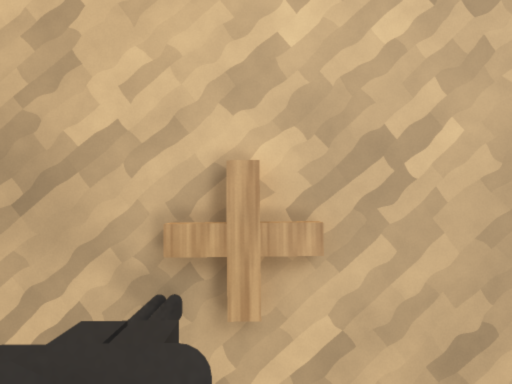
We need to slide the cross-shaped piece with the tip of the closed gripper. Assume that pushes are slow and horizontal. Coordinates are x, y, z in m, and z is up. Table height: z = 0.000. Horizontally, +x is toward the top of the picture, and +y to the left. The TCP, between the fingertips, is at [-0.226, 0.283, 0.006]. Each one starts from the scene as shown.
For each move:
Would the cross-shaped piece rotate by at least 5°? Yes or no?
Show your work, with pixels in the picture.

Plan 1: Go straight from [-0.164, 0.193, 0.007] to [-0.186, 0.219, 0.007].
Center of mass: [244, 238]
Path: [325, 197] to [279, 236]
Looking along the push, its line passes 0.012 m left of the center of mass.
Pushing on the left turns it clockwise.
Answer: Yes

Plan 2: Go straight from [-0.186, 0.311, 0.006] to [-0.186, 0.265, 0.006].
Center of mass: [244, 238]
Path: [120, 237] to [199, 236]
Looking along the push, its line passes 0.001 m left of the center of mass.
That leaves almost no lever to turn it.
Answer: No

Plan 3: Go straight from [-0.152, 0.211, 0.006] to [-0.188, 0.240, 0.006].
Center of mass: [244, 238]
Path: [292, 177] to [243, 240]
The line of the push goes through the center of mass.
That leaves almost no lever to turn it.
Answer: No

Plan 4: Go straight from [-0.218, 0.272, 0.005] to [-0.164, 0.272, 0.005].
Center of mass: [244, 238]
Path: [188, 292] to [188, 198]
Looking along the push, its line passes 0.032 m left of the center of mass.
Pushing on the left turns it clockwise.
Answer: Yes

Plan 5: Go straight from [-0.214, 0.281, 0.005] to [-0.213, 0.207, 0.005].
Center of mass: [244, 238]
Path: [171, 285] to [299, 283]
Looking along the push, its line passes 0.026 m right of the center of mass.
Pushing on the right turns it counterclockwise.
Answer: Yes

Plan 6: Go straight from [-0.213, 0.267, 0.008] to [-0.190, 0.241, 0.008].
Center of mass: [244, 238]
Path: [195, 285] to [241, 243]
Looking along the push, its line passes 0.001 m right of the center of mass.
That leaves almost no lever to turn it.
Answer: No
